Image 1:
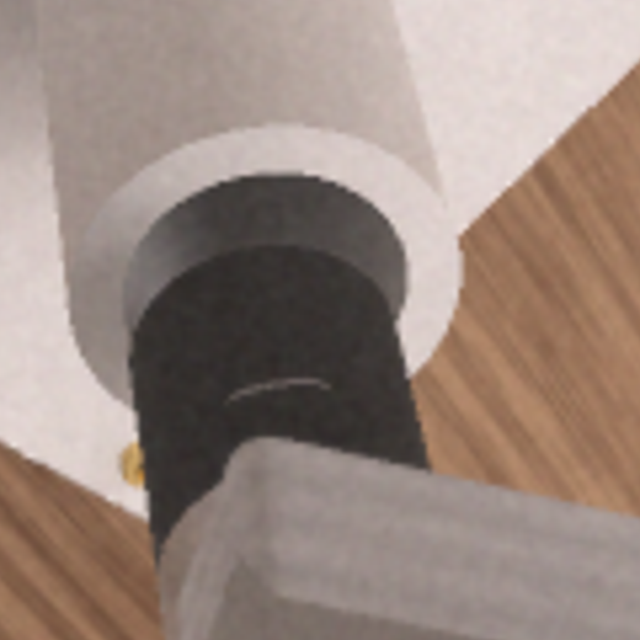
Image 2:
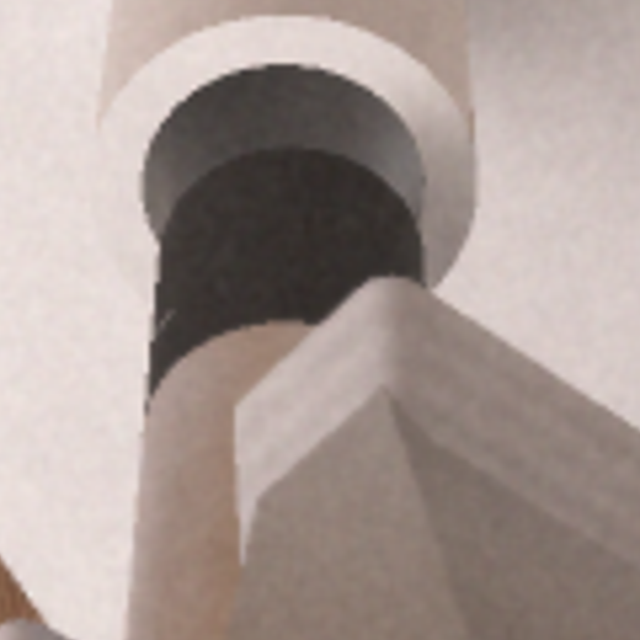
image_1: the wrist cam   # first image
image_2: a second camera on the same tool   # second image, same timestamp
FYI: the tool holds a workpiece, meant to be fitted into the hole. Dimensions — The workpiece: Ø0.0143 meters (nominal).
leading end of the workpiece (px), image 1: (262, 349)
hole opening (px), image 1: (265, 292)
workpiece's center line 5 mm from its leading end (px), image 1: (274, 411)
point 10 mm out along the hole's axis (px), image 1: (288, 411)
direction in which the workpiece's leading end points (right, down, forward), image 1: [-0.11, -0.72, 0.69]
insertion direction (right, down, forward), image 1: [-0.11, -0.72, 0.69]
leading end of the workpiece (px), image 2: (290, 258)
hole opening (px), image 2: (283, 190)
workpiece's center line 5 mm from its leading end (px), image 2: (289, 310)
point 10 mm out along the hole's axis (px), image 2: (280, 289)
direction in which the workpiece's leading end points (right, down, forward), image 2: [0.04, -0.62, 0.78]
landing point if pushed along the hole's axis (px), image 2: (291, 203)
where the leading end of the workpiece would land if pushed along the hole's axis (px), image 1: (250, 284)
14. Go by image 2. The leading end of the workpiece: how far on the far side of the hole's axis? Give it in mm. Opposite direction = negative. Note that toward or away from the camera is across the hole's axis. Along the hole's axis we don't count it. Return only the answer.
0.9
